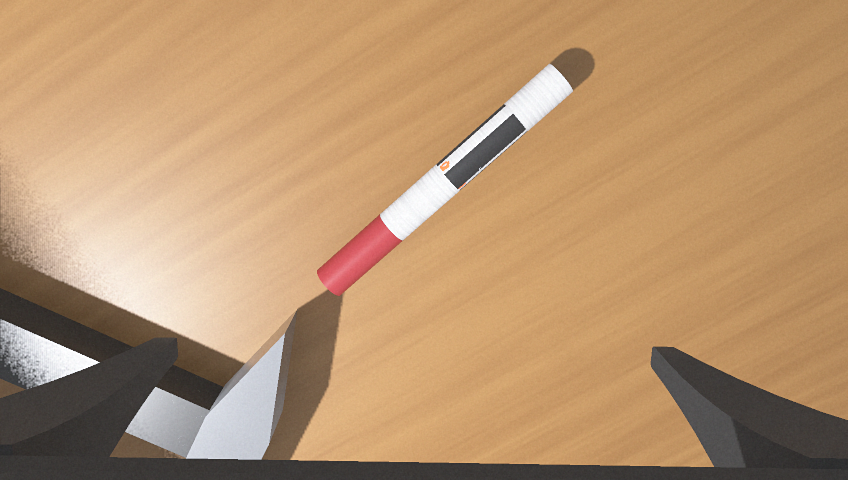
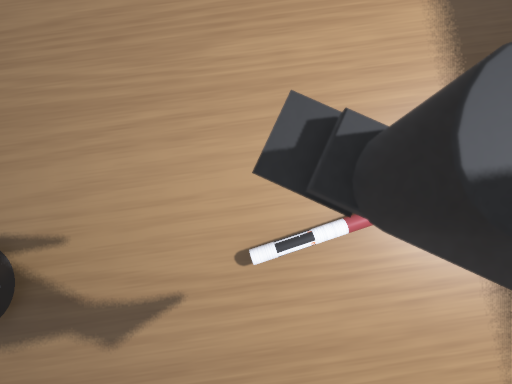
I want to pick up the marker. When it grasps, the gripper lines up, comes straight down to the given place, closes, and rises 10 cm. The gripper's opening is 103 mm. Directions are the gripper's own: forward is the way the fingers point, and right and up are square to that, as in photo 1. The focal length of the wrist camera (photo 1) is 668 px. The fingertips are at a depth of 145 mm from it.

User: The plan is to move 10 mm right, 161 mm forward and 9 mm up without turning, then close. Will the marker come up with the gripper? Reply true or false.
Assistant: false

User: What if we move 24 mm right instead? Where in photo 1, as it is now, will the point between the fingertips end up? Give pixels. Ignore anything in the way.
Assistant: [526, 353]

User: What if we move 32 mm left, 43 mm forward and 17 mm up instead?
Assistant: [299, 224]

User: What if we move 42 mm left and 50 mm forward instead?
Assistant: [270, 276]
